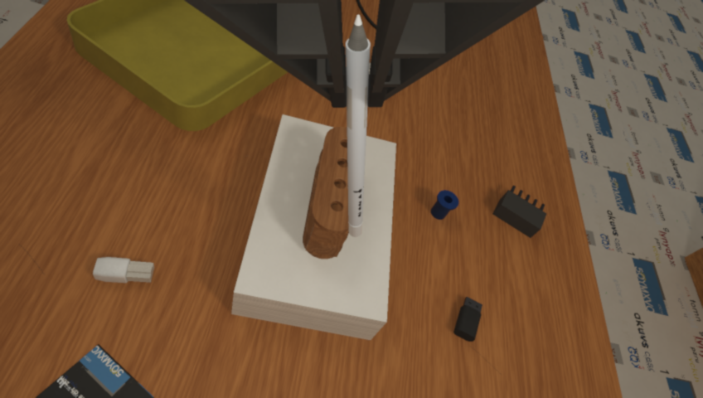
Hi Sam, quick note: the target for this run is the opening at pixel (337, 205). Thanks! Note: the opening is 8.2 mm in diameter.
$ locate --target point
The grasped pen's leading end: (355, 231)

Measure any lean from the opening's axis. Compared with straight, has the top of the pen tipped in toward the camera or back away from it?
It has tipped 10 degrees in toward the camera.

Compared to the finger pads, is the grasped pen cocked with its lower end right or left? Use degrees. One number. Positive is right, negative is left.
0

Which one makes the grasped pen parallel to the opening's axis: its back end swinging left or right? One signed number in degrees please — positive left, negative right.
-12

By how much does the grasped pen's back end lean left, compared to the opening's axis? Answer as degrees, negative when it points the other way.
12

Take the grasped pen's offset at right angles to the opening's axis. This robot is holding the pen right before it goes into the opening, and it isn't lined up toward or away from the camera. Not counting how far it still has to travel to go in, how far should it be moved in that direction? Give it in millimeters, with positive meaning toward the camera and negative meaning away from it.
-36 mm

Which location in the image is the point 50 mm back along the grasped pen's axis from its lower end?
(356, 182)

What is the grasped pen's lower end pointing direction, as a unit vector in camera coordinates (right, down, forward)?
[0.00, 0.50, 0.87]

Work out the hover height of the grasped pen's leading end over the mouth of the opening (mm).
34 mm

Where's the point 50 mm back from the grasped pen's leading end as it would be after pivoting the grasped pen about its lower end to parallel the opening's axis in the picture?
(383, 176)

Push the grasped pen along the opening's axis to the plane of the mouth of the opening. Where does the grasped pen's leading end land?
(340, 260)
